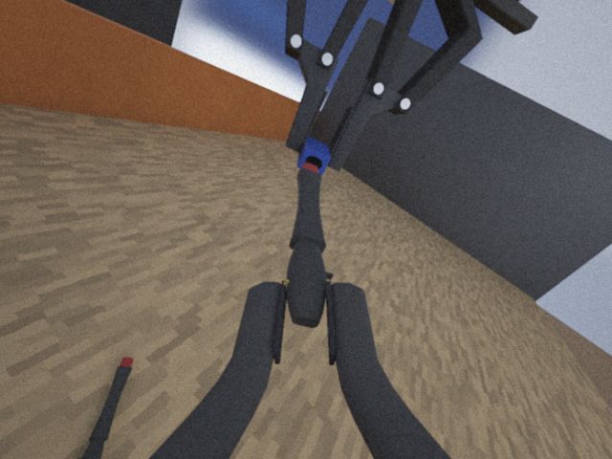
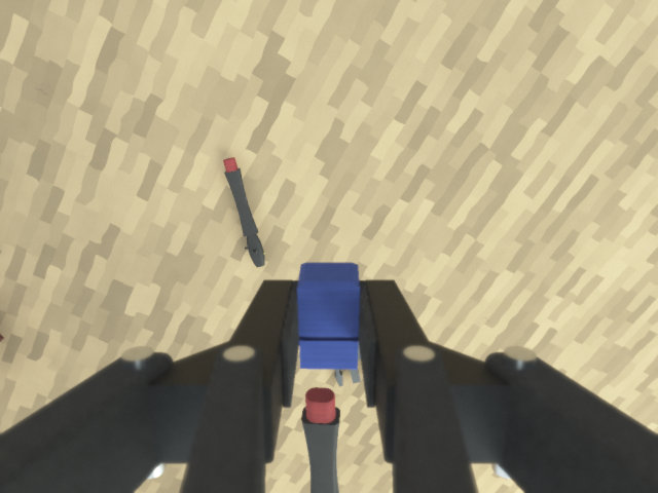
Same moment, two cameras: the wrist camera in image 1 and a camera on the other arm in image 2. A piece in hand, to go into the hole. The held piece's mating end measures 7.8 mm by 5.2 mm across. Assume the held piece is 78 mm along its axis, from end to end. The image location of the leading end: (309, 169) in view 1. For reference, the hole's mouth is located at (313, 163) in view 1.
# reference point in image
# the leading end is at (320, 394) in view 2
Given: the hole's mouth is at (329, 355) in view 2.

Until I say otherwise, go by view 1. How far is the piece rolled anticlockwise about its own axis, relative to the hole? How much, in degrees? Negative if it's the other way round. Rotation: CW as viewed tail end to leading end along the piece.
3.4

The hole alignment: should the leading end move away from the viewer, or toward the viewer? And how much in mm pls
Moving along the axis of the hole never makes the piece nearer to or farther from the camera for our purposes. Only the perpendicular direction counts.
1.6 mm away

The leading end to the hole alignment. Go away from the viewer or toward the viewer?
away

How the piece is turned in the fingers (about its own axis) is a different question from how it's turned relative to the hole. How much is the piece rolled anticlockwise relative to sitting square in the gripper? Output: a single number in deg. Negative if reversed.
-21.3

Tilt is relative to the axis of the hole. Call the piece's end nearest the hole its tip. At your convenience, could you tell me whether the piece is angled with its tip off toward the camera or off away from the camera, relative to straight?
Toward

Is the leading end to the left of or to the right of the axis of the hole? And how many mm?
2.0 mm left

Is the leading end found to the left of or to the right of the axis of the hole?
left

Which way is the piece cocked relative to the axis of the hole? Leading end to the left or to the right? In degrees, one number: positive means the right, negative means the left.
0.6
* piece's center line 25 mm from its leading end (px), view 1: (308, 197)
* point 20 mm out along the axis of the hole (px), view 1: (314, 178)
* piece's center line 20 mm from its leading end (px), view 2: (322, 444)
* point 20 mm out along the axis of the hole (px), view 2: (329, 413)
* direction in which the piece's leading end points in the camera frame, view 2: [-0.02, -0.86, -0.51]
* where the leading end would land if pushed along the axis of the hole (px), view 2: (319, 356)
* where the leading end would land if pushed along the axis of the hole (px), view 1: (309, 159)
